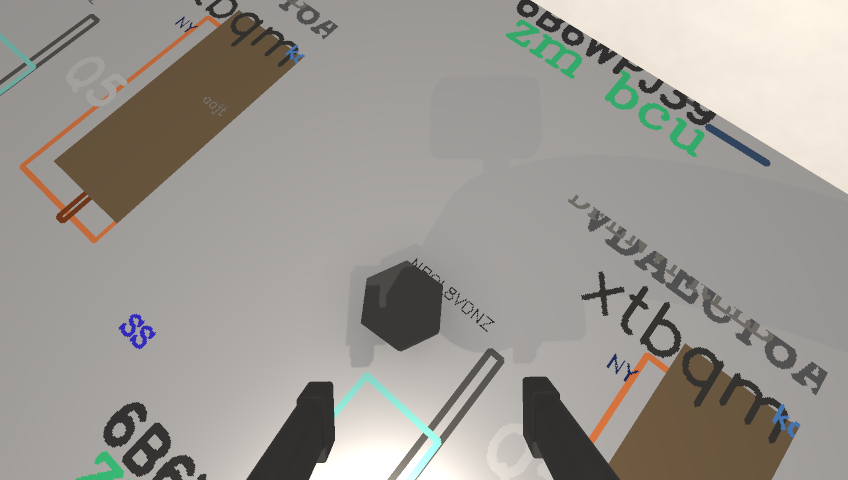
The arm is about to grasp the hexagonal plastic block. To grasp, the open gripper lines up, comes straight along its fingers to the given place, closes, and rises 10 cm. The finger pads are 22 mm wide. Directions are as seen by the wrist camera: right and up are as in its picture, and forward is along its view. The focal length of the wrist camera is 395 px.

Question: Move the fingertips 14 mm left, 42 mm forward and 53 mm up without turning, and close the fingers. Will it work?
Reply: Yes.

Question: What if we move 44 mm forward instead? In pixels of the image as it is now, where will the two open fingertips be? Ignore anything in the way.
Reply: (354, 373) and (500, 370)

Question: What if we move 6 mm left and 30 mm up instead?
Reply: (319, 335) and (507, 331)

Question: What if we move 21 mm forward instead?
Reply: (345, 391) and (510, 387)

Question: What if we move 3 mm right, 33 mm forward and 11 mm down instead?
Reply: (356, 404) and (511, 401)

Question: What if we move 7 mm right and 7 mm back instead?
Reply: (349, 419) and (546, 415)

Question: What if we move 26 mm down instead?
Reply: (334, 476) and (522, 472)

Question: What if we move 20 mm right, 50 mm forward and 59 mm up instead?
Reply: (394, 257) and (536, 254)
